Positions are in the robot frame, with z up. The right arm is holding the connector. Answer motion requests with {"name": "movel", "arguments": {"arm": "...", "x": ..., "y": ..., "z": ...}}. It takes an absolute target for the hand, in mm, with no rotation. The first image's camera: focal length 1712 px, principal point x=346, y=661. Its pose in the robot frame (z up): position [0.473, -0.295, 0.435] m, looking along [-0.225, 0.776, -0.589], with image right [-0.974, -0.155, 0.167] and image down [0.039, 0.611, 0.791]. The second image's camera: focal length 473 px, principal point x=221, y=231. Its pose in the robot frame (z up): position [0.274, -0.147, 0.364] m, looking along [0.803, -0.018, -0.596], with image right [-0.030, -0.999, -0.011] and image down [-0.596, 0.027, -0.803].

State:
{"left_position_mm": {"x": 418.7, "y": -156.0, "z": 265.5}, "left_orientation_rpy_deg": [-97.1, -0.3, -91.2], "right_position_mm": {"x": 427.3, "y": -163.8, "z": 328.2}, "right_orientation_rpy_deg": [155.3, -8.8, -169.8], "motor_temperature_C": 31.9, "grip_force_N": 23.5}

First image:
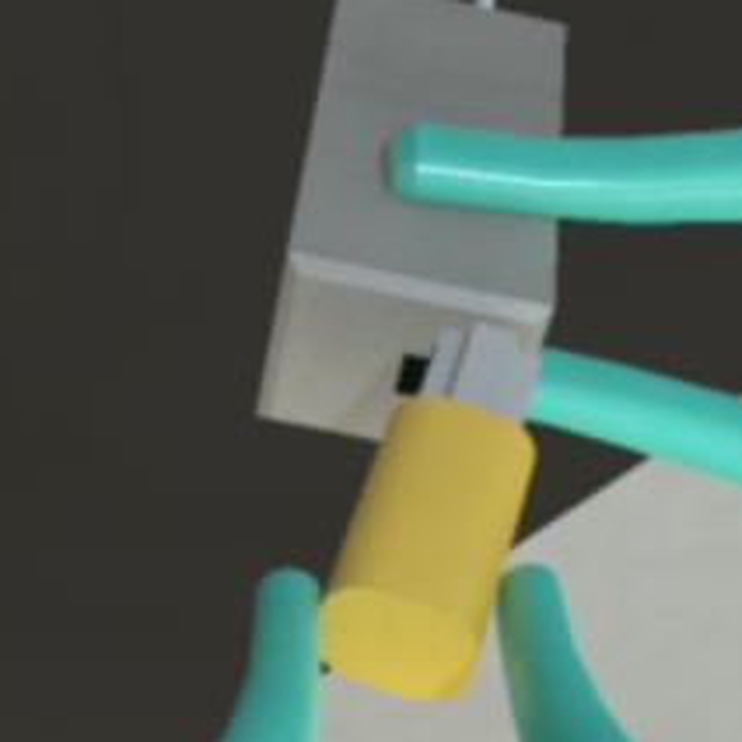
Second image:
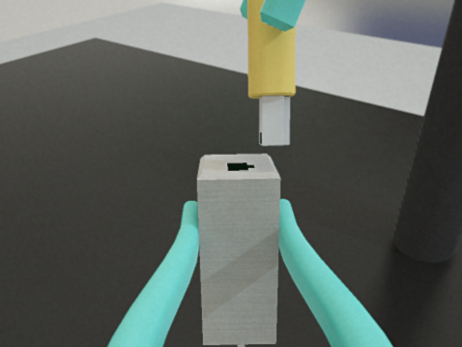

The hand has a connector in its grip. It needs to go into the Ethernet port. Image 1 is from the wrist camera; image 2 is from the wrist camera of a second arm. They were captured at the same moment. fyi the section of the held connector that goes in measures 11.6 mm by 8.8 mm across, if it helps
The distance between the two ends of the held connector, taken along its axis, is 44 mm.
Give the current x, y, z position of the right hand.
{"x": 427.3, "y": -163.8, "z": 328.2}

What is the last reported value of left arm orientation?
[-97.1, -0.3, -91.2]

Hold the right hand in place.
{"name": "movel", "arguments": {"arm": "right", "x": 427.3, "y": -163.8, "z": 328.2}}
